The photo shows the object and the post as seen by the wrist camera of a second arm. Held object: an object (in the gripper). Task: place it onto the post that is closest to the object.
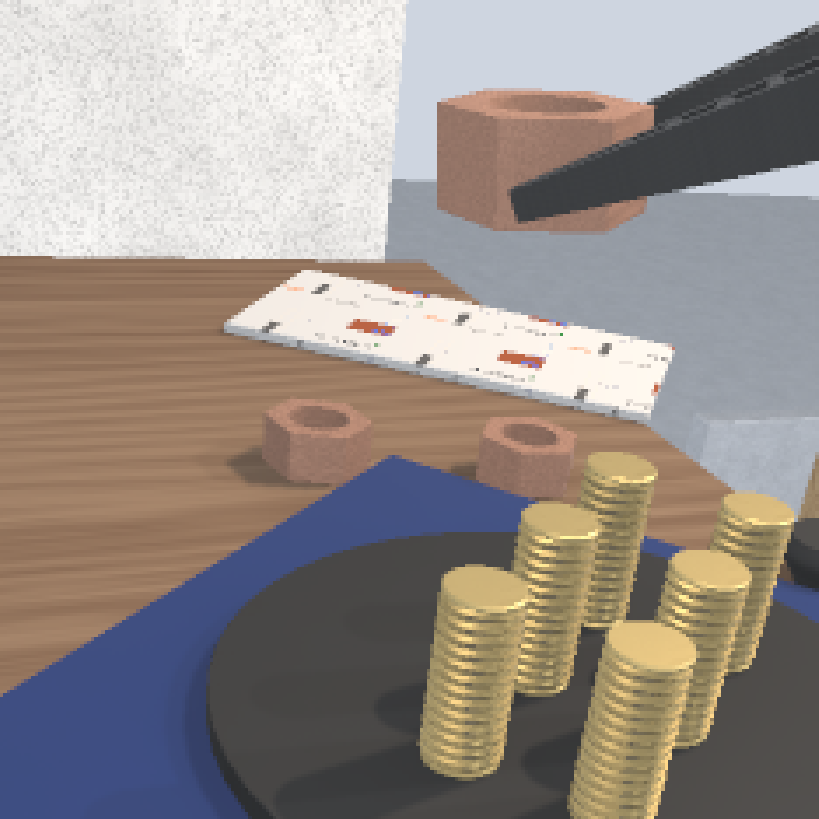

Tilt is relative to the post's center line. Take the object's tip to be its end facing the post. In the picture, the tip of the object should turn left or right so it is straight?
left

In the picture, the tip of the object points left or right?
right

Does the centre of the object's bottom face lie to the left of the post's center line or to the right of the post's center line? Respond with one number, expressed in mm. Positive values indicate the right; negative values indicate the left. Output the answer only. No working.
-0.3
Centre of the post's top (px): (486, 585)
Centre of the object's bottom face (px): (542, 211)
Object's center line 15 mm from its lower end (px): (546, 116)
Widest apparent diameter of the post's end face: 85 px
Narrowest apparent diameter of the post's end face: 40 px
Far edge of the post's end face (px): (489, 566)
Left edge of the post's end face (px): (443, 579)
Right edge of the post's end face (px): (528, 592)
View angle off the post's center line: 63°
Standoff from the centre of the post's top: 75.4 mm
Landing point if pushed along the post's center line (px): (484, 589)
